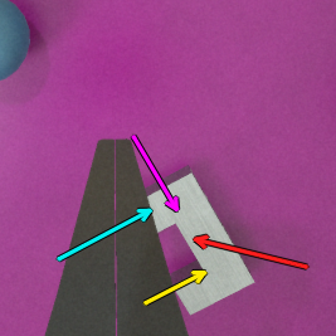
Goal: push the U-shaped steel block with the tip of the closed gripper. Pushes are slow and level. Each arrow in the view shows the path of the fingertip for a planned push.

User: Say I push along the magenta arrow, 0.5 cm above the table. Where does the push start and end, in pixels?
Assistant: From [133, 136] to [176, 209]

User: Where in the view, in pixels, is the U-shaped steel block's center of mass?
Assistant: [193, 238]

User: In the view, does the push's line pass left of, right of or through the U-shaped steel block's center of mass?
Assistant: Through it

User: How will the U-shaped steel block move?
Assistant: It slides along with almost no turn.
